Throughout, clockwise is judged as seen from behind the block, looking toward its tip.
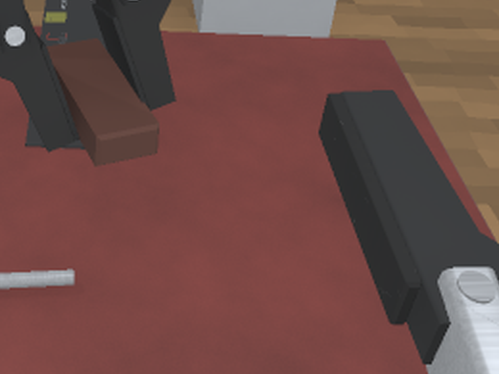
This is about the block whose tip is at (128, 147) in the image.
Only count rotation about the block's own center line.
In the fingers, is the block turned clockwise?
no
